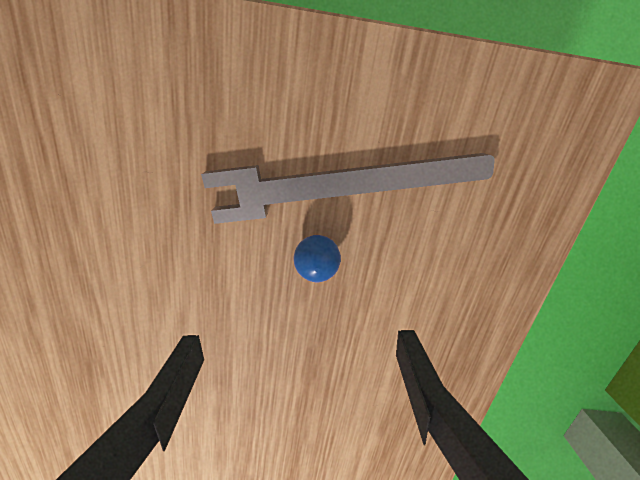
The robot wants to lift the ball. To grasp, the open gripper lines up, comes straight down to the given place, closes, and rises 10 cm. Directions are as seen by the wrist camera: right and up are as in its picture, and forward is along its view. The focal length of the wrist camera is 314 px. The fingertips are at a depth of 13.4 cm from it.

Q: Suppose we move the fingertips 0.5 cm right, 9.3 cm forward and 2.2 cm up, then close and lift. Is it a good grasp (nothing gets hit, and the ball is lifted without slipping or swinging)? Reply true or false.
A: false

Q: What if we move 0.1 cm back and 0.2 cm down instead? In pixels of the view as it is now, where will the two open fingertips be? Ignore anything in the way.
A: (200, 353) and (397, 349)

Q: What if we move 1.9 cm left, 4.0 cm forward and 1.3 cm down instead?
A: (194, 346) and (344, 342)

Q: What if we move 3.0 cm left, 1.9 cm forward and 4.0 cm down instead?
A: (154, 415) and (325, 411)

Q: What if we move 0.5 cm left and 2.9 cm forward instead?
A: (213, 328) and (374, 324)

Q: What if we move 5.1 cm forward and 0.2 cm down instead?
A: (234, 322) and (375, 318)

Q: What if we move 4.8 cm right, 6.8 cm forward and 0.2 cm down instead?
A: (316, 314) and (445, 311)

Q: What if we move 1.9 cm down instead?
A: (201, 391) and (396, 387)
